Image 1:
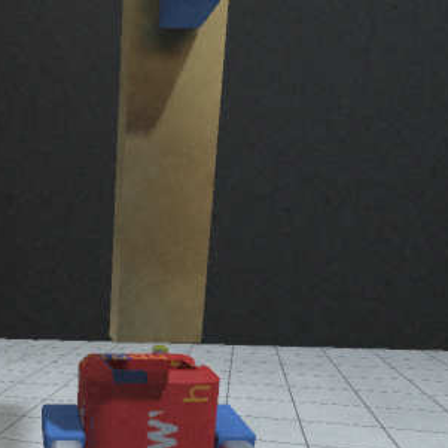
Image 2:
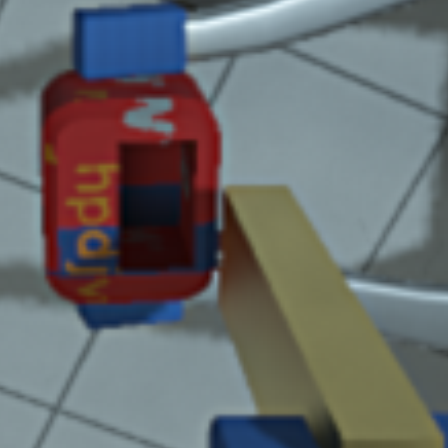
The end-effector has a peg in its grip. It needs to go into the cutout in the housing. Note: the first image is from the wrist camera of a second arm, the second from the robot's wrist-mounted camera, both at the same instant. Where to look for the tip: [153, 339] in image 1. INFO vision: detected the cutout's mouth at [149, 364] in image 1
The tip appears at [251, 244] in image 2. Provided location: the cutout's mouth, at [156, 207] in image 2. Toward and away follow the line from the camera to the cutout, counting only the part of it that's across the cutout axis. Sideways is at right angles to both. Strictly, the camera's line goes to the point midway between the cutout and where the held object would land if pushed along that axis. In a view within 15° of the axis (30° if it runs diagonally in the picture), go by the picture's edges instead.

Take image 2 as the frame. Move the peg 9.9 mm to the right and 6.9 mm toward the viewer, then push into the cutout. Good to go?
No. That move goes the wrong way. Shift the peg 9.9 mm to the left and 6.9 mm toward the viewer. Then guide it straight in.
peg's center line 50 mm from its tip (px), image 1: [169, 68]
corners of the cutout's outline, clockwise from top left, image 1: [104, 359], [181, 359], [198, 369], [113, 369]
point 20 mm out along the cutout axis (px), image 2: [173, 260]
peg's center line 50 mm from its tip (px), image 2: [338, 426]
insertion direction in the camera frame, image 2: [-0.01, -0.37, 0.93]
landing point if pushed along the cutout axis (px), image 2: [242, 224]
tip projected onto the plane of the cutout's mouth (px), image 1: [150, 376]
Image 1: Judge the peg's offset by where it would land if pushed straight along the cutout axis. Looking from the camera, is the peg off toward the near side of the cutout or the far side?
Near side
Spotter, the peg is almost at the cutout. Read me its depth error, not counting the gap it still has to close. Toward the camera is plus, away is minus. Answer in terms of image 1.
+12.1 mm
